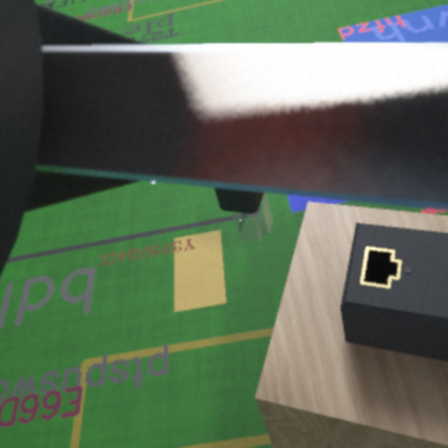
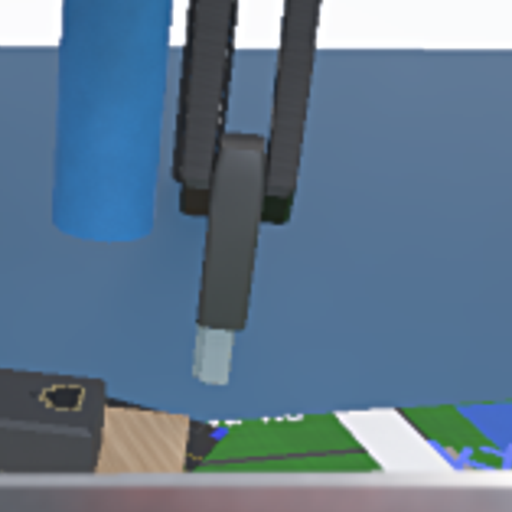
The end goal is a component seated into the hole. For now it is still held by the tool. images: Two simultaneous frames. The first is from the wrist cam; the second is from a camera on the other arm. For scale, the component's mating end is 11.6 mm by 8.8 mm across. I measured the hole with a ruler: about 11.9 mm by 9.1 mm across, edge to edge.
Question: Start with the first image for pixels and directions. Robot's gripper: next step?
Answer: Move the component 34.4 mm to the right and 12.8 mm nearer to the camera. Then slide it straight in.
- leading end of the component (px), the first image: (254, 226)
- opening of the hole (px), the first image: (377, 266)
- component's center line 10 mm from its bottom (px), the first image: (248, 204)
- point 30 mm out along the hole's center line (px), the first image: (372, 198)
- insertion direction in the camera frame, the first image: [0.23, 0.78, 0.59]
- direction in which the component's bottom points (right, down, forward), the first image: [0.22, 0.78, 0.58]
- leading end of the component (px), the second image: (214, 374)
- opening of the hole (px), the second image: (66, 397)
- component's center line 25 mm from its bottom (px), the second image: (226, 277)
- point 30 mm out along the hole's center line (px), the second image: (71, 284)
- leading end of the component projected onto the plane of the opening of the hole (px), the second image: (209, 414)
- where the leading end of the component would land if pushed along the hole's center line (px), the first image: (260, 248)
